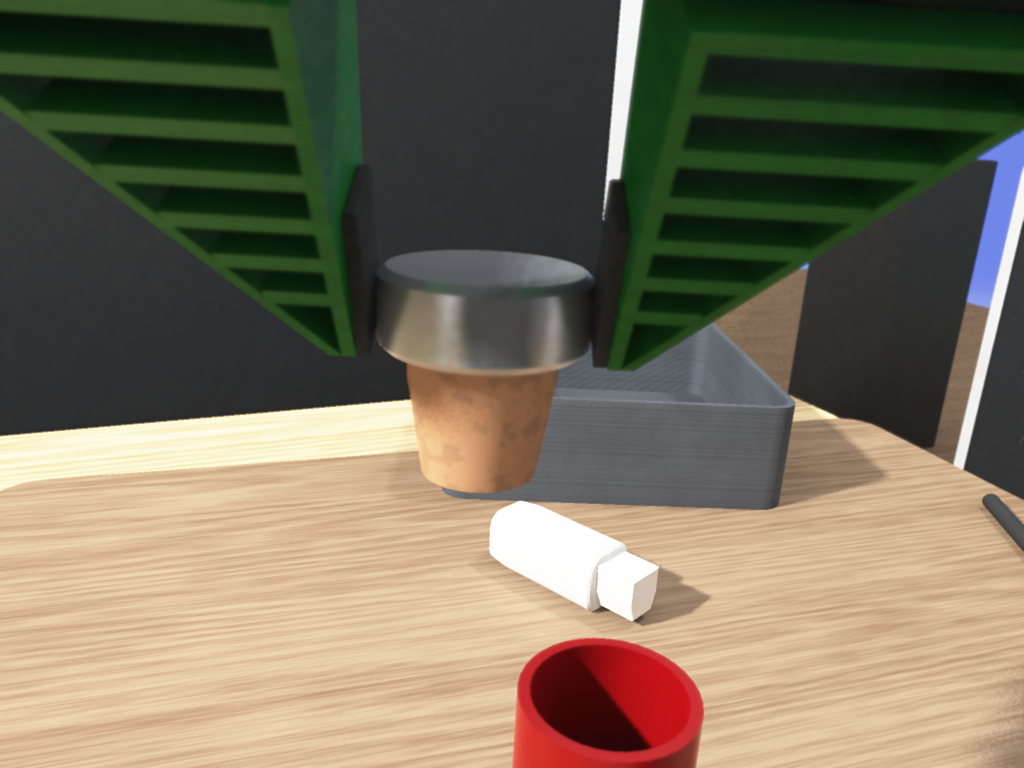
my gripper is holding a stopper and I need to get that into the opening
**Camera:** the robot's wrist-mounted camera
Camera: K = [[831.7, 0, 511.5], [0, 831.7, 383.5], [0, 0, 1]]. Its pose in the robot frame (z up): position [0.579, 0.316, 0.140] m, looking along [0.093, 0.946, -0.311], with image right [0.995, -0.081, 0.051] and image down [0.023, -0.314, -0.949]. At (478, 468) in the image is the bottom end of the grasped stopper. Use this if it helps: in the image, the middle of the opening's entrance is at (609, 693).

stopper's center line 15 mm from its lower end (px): (483, 355)
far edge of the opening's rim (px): (606, 645)
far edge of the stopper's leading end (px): (484, 446)
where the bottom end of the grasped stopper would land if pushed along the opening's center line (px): (472, 610)
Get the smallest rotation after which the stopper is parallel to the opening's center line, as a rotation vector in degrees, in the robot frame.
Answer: [0, 0, 0]
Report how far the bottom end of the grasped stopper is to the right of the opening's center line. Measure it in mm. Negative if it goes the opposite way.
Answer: -18.0
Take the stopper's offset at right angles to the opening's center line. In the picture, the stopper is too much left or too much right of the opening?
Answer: Too much left
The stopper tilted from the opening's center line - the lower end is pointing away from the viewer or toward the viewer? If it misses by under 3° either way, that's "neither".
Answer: neither
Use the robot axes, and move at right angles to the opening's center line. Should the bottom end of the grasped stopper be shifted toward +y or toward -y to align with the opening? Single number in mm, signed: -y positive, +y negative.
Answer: 17.2
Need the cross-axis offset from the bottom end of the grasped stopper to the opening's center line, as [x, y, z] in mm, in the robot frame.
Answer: [15.5, -17.2, 0.0]
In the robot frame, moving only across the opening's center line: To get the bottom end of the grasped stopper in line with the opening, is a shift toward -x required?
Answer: no
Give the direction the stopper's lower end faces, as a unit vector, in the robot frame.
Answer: [0.00, 0.00, -1.00]
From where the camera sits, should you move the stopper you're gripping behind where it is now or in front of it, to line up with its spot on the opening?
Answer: In front
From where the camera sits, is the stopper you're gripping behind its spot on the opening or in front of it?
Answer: Behind
